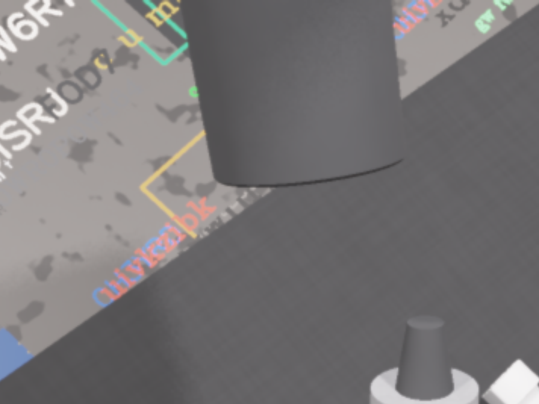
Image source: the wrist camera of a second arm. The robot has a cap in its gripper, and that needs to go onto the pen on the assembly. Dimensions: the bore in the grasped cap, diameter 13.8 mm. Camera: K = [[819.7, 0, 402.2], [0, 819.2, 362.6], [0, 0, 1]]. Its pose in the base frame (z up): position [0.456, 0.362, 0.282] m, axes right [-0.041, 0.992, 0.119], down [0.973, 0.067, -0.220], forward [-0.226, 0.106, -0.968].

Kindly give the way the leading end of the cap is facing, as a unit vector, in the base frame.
[0.80, 0.20, -0.57]
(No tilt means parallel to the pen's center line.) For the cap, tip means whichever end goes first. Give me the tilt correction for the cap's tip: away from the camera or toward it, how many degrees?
Away from the camera, 2°
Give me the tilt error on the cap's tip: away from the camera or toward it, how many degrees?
Toward the camera, 2°
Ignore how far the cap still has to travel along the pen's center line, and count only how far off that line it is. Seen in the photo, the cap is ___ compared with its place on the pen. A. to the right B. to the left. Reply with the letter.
B
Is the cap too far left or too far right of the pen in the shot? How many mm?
Left, 10.6 mm
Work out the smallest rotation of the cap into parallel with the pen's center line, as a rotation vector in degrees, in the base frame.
[-4, 2, -5]
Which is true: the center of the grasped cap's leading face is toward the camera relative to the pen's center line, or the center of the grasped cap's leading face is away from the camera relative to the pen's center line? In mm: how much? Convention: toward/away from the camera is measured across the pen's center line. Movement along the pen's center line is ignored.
toward, 5.9 mm
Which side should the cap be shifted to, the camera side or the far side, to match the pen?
The far side, 5.9 mm.
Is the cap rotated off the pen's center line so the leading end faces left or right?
right
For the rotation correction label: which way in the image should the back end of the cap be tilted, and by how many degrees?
Right, 6°
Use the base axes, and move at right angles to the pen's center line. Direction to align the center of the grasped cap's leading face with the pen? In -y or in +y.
+y
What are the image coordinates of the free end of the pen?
(425, 322)
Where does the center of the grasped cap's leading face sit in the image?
(311, 167)
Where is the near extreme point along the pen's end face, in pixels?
(426, 329)
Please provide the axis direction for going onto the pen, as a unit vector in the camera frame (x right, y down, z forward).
[0.00, 0.91, 0.42]
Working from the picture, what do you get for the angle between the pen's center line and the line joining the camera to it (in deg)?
68°
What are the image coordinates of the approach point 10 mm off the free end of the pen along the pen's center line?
(427, 227)
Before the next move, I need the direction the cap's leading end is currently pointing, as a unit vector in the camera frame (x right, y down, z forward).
[0.10, 0.91, 0.39]
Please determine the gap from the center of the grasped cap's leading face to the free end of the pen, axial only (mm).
17.1 mm
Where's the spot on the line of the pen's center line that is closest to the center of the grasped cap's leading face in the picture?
(428, 154)
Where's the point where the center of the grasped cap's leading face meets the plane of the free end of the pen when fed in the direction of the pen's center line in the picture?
(318, 346)
